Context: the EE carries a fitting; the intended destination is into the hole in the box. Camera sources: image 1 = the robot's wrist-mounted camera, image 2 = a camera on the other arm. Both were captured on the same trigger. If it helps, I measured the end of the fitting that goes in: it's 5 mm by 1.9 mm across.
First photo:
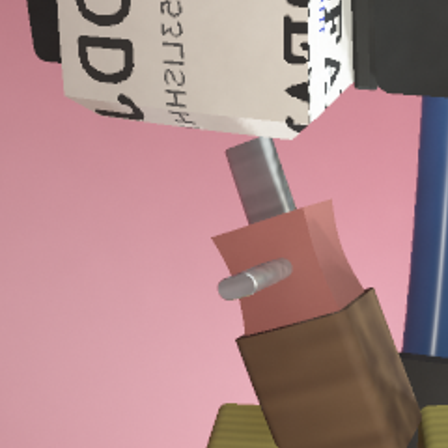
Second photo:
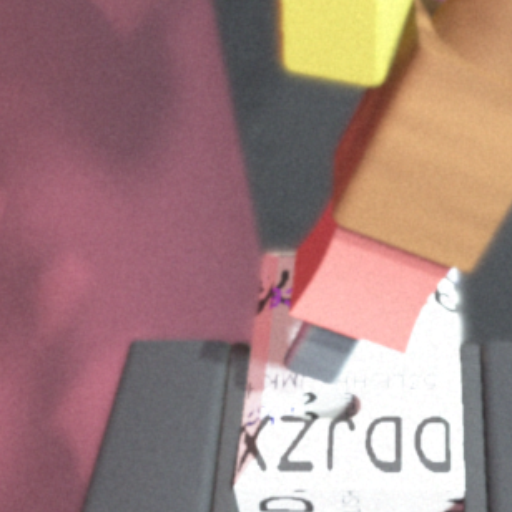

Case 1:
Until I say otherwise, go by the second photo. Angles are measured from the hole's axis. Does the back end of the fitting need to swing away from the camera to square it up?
No
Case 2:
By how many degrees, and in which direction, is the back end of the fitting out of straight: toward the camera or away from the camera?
15°, away from the camera
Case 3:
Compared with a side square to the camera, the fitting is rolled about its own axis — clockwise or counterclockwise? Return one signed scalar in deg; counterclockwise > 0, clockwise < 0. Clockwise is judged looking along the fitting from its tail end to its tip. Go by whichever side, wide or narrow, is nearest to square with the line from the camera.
+17
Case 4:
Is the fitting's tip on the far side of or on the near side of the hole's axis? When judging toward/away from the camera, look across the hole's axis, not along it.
Near side
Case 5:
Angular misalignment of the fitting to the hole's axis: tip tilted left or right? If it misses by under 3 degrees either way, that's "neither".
Left
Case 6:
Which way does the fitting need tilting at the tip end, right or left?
Right
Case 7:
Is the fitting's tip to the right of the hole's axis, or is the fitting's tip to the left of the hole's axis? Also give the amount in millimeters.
1.1 mm left
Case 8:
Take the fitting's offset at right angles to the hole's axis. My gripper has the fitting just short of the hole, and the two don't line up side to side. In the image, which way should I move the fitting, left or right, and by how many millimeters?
Right, 1.1 mm
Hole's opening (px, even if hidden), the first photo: x=249, y=72
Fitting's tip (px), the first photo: x=247, y=142
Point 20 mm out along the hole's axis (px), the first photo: x=257, y=268
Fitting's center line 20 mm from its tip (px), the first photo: x=318, y=343
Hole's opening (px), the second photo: x=327, y=403
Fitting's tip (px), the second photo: x=310, y=371
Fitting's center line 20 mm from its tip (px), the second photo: x=419, y=174
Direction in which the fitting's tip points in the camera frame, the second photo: [-0.42, 0.83, 0.37]
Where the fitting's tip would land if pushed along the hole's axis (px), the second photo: x=316, y=416
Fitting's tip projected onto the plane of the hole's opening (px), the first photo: x=244, y=68
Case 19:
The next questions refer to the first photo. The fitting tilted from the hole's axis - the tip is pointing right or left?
Left
